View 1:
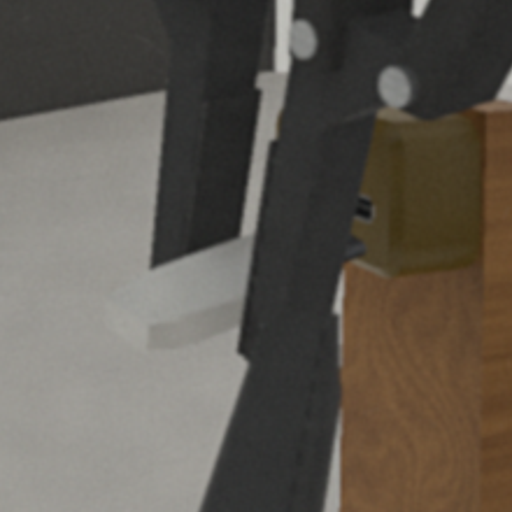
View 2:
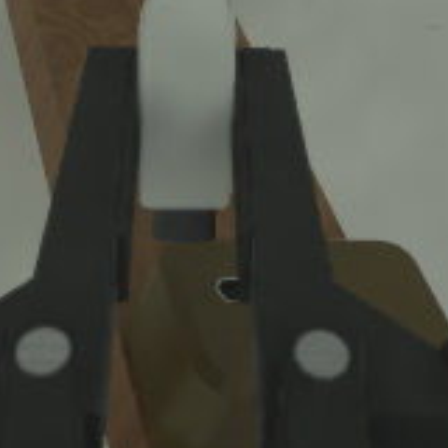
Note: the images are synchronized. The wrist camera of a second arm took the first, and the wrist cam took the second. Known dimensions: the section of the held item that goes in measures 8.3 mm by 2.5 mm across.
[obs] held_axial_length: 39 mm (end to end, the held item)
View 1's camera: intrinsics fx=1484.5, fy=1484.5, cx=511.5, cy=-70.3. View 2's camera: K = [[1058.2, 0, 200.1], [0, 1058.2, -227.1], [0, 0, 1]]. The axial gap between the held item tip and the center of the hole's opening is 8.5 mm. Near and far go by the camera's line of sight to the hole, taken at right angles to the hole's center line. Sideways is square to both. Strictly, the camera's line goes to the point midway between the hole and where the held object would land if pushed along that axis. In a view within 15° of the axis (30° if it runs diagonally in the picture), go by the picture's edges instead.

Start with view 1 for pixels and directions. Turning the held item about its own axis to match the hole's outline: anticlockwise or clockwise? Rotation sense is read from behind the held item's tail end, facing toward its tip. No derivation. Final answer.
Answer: anticlockwise

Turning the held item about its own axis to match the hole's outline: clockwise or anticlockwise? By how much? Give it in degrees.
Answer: anticlockwise, 19 degrees
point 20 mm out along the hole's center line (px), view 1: (237, 218)
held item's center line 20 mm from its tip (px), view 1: (242, 279)

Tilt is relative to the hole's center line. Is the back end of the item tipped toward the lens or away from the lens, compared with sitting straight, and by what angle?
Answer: Toward the lens, 17°

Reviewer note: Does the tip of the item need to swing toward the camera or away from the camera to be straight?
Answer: The tip needs to swing 17° toward the camera.
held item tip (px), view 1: (346, 238)
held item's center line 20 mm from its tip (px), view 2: (186, 112)

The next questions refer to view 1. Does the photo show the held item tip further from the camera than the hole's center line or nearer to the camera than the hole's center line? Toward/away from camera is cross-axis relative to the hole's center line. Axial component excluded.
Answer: nearer

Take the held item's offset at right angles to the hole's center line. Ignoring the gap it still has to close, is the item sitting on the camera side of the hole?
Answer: Yes
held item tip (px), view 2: (183, 235)
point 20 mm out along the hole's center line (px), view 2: (306, 185)
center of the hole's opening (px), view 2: (248, 290)

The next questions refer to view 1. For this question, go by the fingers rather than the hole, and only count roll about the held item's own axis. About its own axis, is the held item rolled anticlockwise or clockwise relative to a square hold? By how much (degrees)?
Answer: 0 degrees
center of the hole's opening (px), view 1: (359, 206)
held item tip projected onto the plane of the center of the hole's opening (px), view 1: (398, 232)
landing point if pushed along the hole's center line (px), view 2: (161, 280)
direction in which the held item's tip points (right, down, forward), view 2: [-0.02, 0.93, 0.37]

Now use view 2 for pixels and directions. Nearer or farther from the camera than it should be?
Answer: nearer
